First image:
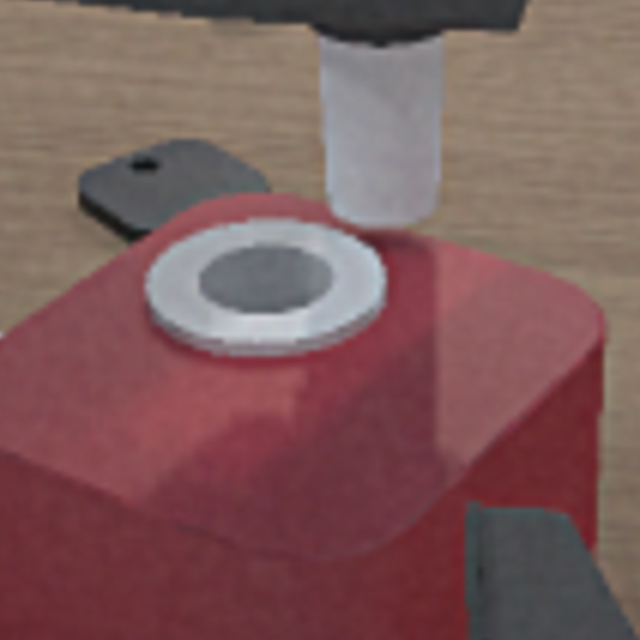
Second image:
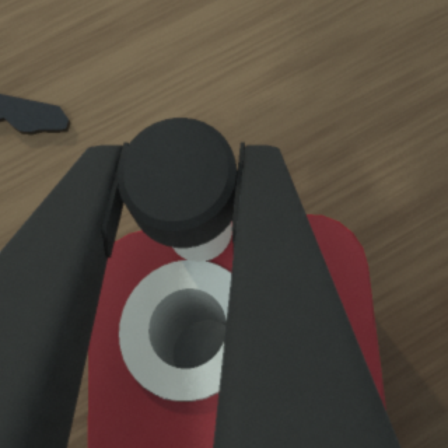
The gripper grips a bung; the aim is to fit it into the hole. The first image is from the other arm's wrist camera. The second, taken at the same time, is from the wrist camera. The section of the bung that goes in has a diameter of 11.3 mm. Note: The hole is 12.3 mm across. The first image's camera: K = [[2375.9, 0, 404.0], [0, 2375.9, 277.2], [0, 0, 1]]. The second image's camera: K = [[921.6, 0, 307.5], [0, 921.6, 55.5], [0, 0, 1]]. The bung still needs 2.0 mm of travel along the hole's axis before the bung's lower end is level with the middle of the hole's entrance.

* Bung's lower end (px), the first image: (383,200)
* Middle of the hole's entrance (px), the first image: (265,278)
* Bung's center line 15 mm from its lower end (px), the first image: (381,54)
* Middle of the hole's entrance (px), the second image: (187,328)
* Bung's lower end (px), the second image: (200,229)
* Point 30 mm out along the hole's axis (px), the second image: (160,289)
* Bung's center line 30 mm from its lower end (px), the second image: (176,170)
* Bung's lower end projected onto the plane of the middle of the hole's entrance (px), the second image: (201,232)
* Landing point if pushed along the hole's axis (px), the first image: (383,218)

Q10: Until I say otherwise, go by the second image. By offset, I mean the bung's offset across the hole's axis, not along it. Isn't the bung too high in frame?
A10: Yes

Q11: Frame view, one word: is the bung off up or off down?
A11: up

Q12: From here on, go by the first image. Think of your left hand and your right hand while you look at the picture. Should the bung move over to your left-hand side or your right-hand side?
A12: It should move over to the left-hand side.

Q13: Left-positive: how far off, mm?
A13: -10.9 mm

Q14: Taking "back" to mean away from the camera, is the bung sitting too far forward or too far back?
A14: too far back
